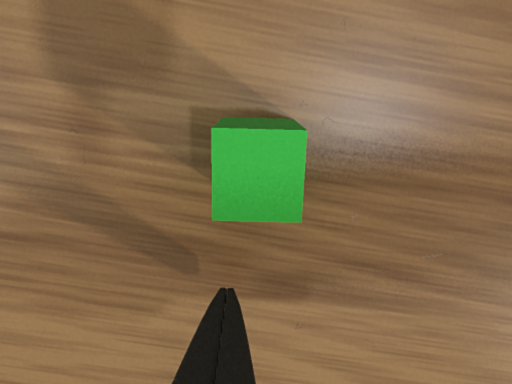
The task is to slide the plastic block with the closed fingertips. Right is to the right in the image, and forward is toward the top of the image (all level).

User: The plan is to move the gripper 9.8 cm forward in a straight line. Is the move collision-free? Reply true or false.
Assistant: false
